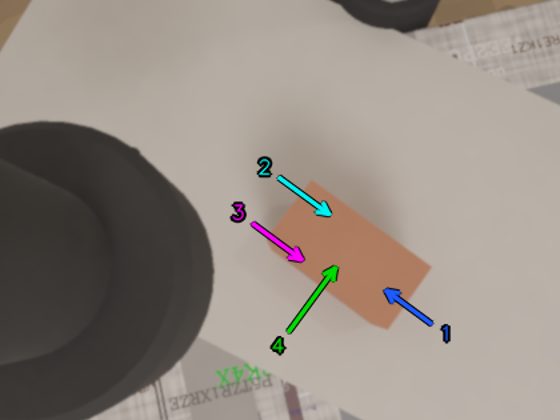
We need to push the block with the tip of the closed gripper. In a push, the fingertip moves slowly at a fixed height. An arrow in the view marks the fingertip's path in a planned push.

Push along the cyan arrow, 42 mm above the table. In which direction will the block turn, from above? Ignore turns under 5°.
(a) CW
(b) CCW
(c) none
a
